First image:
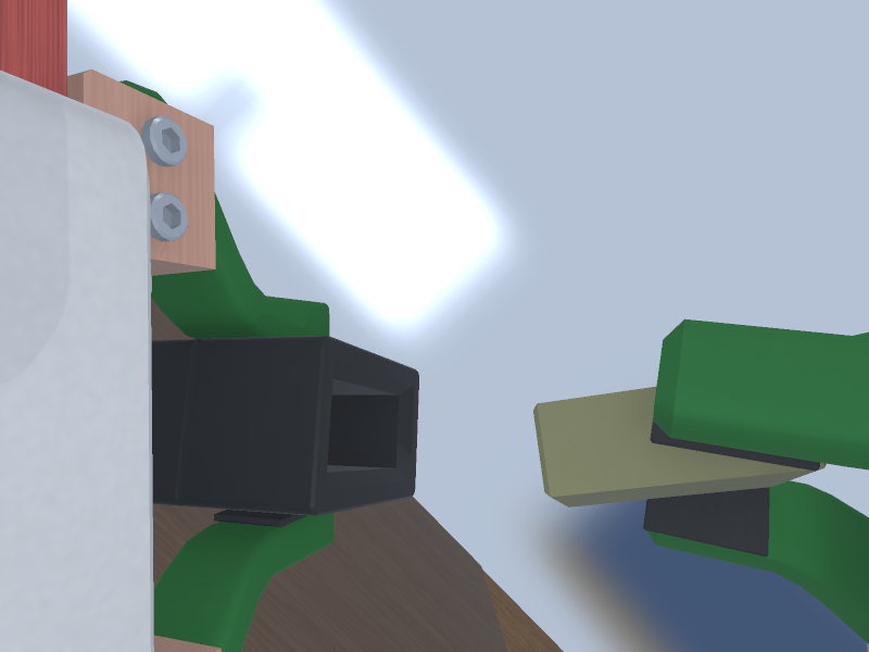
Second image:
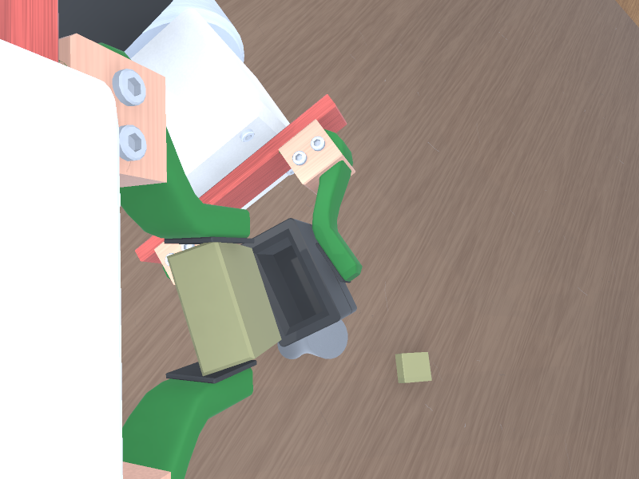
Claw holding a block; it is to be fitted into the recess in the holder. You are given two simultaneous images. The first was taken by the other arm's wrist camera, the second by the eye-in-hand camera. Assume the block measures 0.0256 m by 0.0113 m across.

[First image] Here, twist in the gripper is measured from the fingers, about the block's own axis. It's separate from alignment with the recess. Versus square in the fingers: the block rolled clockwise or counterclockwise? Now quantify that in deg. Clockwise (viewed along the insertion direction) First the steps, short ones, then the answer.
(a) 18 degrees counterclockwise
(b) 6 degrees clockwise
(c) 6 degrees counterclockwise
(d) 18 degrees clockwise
Across its leading end, its midline runs from (544,426) to (555,498)
Square in the fingers, that would run from (546,430) to (553,495)
So it's rolled about 18° counterclockwise
=> a
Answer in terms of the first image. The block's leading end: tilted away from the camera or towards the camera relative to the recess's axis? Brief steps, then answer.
If it were straight, the block would be seen about 83° from end-on
It's seen about 85° from end-on
Its back end leans 85 - 83 = 2° away from the camera, so its leading end points towards the camera
=> towards
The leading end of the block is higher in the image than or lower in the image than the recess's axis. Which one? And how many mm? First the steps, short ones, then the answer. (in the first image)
Leading end at (549,461), recess at (377,428)
Gap along the axis ≈ 25.4 mm
Pushed straight in, it lands at (382,455)
Its miss has a component of 26.7 px down in the image
Scale that way ≈ 6.72 px/mm
Offset = 26.7 / 6.72 = 4.0 mm
=> 4.0 mm lower
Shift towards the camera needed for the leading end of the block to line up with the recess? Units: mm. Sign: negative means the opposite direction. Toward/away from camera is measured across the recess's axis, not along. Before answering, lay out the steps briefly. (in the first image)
The first image: leading end at (549,461), recess at (377,428)
The second image: leading end at (247,300), recess at (286,282)
Let g be the gap along the axis, d the offset away from the first image's camera, and s the offset downward in the first image
s ≈ 4.0 mm
In the first image it looks 24.2 mm out along the axis: 0.92 g + 0.39 d - 0.01 s = 24.2
In the second image it looks 3.5 mm across the axis (down is positive): 0.94 d + 0.34 s = 3.5
Solving: g = 25.4 mm, d = 2.3 mm
=> 2.3
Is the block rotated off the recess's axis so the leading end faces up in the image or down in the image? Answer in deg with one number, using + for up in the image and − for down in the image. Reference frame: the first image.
-9
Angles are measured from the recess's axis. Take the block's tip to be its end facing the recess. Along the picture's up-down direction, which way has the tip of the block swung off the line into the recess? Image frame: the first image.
Downward
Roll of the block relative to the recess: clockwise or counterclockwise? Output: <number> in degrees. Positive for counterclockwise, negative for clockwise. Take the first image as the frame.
-7
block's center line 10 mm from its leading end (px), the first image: (623,453)
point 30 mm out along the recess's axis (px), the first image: (582,433)
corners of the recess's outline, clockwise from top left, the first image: (340,377), (409,395), (407,468), (334,473)
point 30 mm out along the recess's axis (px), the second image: (249,286)
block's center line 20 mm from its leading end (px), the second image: (224,303)
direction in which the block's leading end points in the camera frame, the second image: [0.10, 0.09, 0.99]
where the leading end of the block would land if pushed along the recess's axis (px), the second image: (279,294)
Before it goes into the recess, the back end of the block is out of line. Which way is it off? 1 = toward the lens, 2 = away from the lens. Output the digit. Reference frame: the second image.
1
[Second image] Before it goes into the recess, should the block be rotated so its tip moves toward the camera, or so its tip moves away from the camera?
It should be rotated so its tip moves toward the camera.
